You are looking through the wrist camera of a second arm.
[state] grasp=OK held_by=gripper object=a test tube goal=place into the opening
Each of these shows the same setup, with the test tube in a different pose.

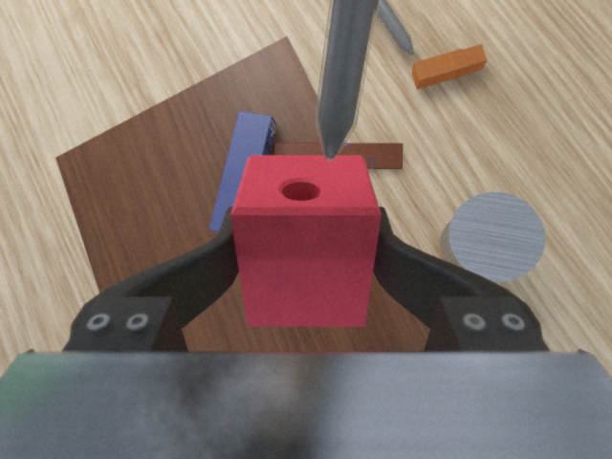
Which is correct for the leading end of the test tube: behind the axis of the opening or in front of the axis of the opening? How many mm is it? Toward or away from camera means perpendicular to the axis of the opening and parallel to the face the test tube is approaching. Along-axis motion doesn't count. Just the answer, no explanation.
in front, 9.9 mm
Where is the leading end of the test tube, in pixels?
(329, 160)
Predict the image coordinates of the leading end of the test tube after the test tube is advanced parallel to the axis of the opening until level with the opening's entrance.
(327, 205)

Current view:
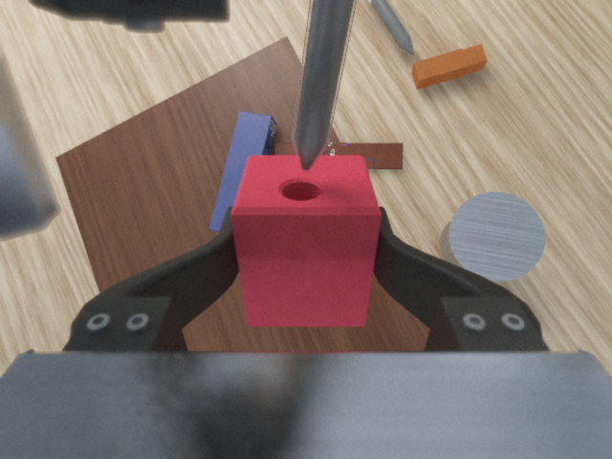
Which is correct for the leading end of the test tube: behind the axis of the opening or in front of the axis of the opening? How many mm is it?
behind, 1.7 mm
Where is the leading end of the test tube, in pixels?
(305, 170)
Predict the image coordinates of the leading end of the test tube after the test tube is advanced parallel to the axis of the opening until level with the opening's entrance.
(305, 186)

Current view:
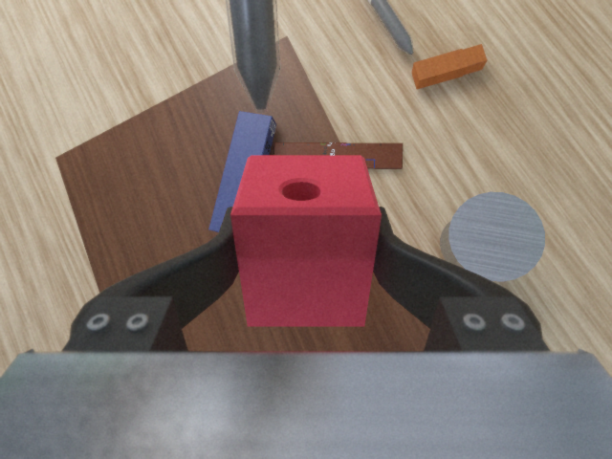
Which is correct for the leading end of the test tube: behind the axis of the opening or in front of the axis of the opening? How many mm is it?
in front, 8.9 mm
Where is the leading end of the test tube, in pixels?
(261, 111)
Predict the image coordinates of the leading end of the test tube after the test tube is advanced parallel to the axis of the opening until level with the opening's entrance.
(268, 204)
